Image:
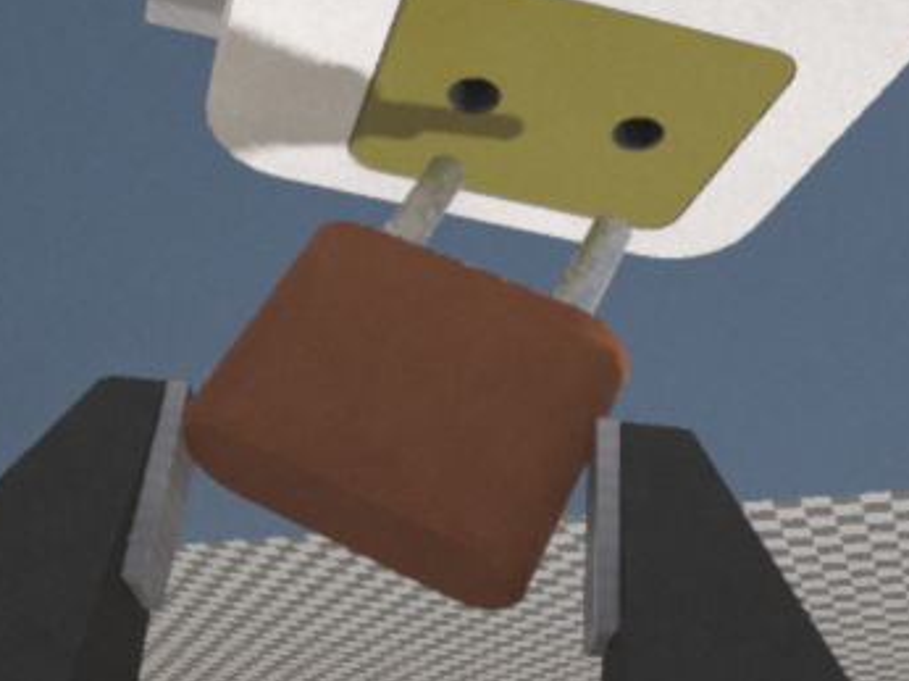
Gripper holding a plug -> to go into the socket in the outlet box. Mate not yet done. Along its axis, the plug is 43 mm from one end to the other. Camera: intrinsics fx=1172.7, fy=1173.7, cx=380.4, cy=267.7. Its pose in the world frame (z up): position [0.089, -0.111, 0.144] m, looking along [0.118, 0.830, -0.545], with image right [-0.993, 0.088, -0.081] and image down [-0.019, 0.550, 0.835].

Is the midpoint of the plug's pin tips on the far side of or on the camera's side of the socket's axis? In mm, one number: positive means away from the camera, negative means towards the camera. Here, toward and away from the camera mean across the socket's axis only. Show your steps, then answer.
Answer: Tip at (530, 196), socket at (556, 115)
Gap along the axis ≈ 8.8 mm
Pushed straight in, it lands at (531, 133)
Its miss has a component of 17.6 px away from the camera
Scale that way ≈ 5.9 px/mm
Offset = 17.6 / 5.9 = 3.0 mm
=> 3.0

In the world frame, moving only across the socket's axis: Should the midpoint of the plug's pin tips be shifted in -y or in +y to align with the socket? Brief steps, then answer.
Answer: Move right ≈ 2.8 mm, along [-1.00, -0.02, 0.00]
Move away from the camera ≈ -3.0 mm, along [-0.02, 1.00, 0.00]
y: 2.8 × -0.02 + -3.0 × 1.0 = -3.1 mm
=> -y

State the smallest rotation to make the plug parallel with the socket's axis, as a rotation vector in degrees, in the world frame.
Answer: [-7, -22, 0]

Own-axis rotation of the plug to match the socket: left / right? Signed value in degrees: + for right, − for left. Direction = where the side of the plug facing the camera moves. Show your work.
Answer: Across its tip, its midline runs from (433, 160) to (632, 233)
Matched to the socket, that would run from (438, 141) to (623, 251)
So it's rolled about 16° left
=> 16

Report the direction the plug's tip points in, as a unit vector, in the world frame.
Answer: [-0.38, 0.12, -0.92]

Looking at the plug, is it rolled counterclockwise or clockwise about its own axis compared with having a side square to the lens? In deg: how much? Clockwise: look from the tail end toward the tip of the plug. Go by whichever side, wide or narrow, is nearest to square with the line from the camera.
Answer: 16° counterclockwise

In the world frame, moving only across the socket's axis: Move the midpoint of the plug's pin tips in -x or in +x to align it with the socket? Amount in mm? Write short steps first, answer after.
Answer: Move right ≈ 2.8 mm, along [-1.00, -0.02, 0.00]
Move away from the camera ≈ -3.0 mm, along [-0.02, 1.00, 0.00]
x: 2.8 × -1.0 + -3.0 × -0.02 = -2.7 mm
=> 2.7 mm -x

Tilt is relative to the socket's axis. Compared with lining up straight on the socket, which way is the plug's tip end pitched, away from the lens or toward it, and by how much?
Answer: Away from the lens, 8°

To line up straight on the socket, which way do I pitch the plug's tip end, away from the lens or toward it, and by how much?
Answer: Toward the lens, 8°

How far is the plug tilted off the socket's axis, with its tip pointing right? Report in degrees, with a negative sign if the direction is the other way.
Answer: 22

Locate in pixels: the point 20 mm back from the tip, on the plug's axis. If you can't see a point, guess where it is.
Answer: (450, 329)

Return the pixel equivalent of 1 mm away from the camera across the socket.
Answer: 6.0

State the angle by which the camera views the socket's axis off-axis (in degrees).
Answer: 49

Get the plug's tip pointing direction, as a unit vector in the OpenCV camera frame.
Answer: [0.46, -0.69, 0.56]

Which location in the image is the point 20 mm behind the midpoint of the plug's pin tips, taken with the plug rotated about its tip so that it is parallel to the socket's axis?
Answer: (528, 358)
